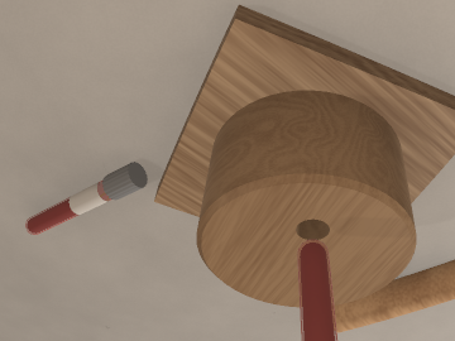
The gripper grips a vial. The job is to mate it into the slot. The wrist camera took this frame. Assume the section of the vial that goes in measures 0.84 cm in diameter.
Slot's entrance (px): x=312, y=230
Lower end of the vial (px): x=312, y=243
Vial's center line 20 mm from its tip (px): x=316, y=302
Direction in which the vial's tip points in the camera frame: [-0.05, -0.53, 0.85]
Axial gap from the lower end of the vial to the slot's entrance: 6.9 mm
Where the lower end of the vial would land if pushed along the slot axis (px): x=312, y=223

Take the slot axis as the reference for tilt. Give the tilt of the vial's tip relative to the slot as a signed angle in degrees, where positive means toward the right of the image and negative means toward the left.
-3°

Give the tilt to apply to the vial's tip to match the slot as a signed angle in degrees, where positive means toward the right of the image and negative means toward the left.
+3°

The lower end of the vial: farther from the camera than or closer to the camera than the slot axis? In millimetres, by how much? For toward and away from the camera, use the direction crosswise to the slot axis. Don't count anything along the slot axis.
2.8 mm closer

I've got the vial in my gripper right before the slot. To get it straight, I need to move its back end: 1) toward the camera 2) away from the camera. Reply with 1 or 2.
2
